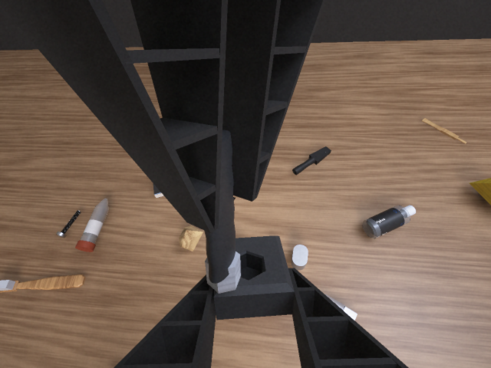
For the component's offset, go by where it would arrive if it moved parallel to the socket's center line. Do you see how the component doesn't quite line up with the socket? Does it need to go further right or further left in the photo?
It needs to go further right.
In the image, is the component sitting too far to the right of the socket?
No
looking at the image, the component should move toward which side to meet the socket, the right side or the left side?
the right side
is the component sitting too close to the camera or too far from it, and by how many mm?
too close to the camera, 8.1 mm
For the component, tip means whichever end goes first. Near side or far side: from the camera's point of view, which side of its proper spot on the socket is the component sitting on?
Near side
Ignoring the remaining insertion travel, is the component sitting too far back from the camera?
No.
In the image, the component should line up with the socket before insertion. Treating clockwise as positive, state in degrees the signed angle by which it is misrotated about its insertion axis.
+18.3°
